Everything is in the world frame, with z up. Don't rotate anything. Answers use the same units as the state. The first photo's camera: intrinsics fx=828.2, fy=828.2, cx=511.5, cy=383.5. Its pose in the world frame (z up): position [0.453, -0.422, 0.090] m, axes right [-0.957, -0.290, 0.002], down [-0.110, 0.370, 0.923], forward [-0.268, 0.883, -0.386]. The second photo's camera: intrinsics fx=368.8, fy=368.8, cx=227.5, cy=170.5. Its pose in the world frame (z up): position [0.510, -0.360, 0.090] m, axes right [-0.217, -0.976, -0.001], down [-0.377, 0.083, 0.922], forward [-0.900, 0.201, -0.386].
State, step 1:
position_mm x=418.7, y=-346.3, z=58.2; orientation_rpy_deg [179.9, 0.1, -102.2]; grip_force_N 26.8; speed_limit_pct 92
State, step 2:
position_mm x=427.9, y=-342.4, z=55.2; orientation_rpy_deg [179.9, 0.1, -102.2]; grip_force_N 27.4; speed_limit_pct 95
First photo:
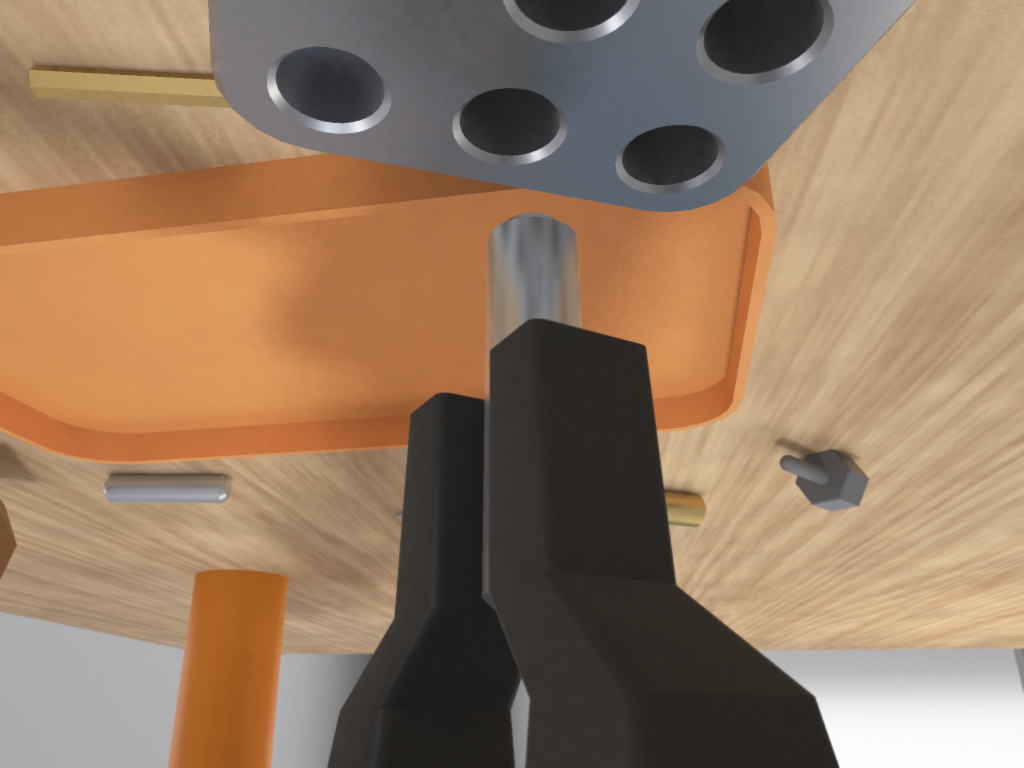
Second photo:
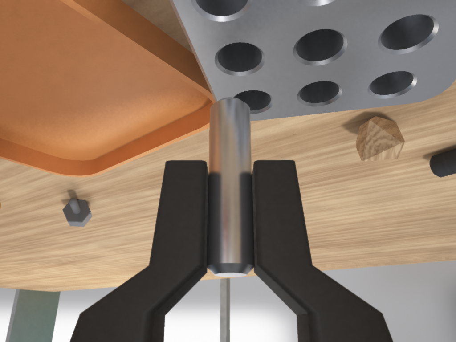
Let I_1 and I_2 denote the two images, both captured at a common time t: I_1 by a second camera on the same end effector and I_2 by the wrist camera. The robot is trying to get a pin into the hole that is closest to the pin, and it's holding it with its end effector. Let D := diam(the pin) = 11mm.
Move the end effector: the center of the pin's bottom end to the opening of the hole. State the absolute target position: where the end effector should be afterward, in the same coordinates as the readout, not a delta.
x=431.8, y=-346.0, z=43.9
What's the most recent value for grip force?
27.4 N
